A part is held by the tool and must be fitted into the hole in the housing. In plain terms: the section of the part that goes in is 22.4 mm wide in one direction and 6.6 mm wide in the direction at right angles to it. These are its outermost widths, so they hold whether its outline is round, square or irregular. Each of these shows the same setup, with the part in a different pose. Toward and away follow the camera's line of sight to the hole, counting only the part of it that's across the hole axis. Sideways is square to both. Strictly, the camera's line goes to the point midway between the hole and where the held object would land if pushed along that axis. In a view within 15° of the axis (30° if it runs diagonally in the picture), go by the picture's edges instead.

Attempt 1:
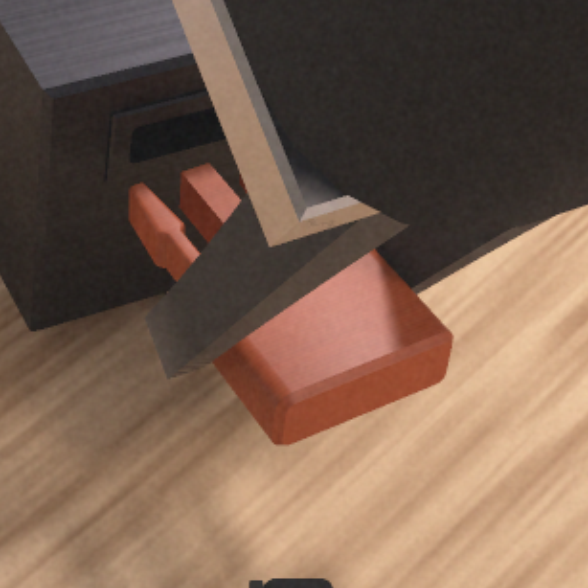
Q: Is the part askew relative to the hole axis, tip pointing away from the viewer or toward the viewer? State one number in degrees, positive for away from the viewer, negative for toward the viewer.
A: 2
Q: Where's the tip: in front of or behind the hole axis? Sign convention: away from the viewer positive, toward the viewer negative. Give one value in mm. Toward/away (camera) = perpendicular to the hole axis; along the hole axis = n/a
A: 2
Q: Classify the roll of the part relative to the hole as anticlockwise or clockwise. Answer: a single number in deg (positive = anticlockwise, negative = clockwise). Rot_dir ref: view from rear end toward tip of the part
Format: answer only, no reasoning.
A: 2
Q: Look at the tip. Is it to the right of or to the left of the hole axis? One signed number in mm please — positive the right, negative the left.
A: -6
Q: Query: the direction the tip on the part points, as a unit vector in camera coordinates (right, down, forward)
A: [-0.46, -0.60, 0.66]
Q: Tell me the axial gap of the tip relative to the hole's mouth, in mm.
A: 6 mm

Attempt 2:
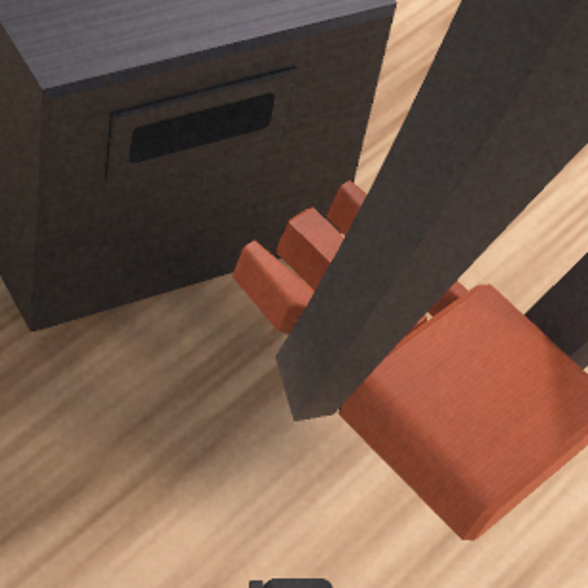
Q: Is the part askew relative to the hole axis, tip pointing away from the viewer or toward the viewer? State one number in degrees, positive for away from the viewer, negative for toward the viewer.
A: -17
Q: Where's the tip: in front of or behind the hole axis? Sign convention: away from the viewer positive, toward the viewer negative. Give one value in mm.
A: -6
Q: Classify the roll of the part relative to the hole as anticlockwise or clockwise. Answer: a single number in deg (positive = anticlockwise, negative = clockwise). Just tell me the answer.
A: -2
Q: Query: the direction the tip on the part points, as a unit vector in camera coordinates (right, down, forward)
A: [-0.64, -0.66, 0.38]
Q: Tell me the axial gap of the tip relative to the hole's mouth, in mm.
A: 27 mm

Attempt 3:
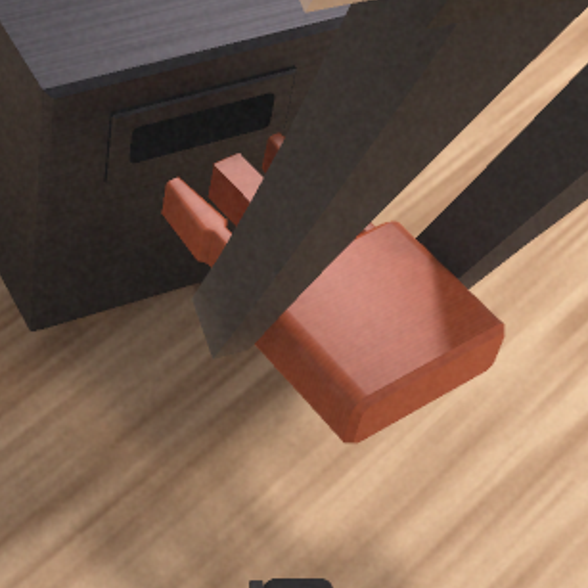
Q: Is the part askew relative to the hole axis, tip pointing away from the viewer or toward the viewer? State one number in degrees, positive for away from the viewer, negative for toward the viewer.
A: -6
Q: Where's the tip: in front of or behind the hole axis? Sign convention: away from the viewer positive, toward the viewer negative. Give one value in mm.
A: 3
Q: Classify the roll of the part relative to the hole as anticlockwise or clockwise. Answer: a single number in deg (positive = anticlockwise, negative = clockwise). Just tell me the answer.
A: 0
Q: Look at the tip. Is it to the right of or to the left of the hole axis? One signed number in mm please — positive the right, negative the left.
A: -2
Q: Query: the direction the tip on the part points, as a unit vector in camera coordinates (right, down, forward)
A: [-0.56, -0.63, 0.54]
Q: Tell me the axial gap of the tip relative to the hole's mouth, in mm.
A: 7 mm

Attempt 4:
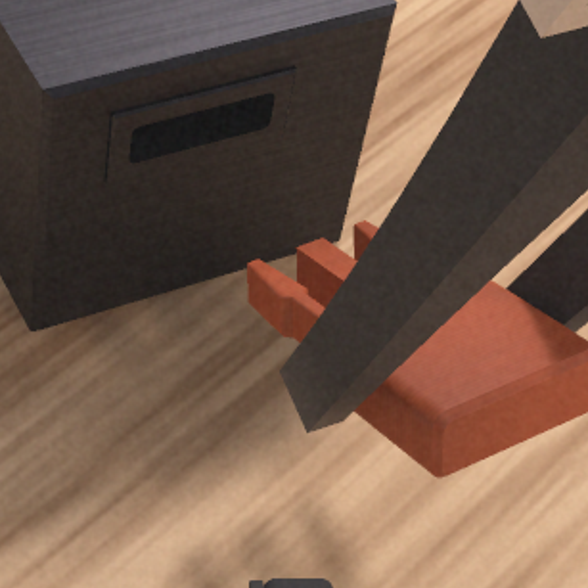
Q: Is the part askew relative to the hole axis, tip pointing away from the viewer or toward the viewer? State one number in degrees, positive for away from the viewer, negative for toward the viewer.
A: 14
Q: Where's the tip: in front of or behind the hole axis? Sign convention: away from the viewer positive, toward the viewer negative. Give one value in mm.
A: 11
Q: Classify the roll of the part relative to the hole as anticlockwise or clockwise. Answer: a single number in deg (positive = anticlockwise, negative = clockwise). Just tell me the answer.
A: 0
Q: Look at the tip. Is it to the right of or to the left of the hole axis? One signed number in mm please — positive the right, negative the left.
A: 1
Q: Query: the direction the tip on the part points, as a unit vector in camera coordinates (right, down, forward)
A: [-0.48, -0.39, 0.79]
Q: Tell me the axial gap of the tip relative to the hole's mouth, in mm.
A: 22 mm

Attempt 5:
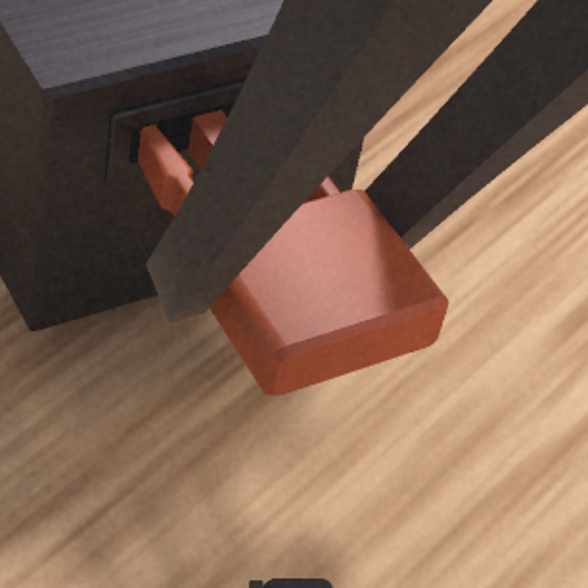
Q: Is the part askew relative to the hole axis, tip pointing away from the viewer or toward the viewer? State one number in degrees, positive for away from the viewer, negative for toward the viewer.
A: 0
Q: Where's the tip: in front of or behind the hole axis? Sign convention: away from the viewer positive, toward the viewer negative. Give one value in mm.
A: 0
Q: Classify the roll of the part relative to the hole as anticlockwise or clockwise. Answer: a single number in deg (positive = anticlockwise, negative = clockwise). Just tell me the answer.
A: 0
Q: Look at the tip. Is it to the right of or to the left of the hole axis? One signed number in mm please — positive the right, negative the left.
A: 0
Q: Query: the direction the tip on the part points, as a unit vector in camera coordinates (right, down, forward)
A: [-0.41, -0.66, 0.62]
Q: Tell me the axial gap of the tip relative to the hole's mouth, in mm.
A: 0 mm
